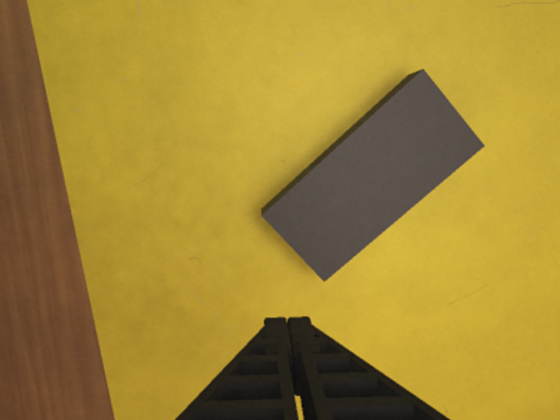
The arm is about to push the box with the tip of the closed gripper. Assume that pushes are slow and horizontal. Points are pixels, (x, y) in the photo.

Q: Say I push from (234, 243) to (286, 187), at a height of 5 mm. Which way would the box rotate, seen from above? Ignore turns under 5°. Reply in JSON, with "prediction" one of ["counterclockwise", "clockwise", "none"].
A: {"prediction": "clockwise"}
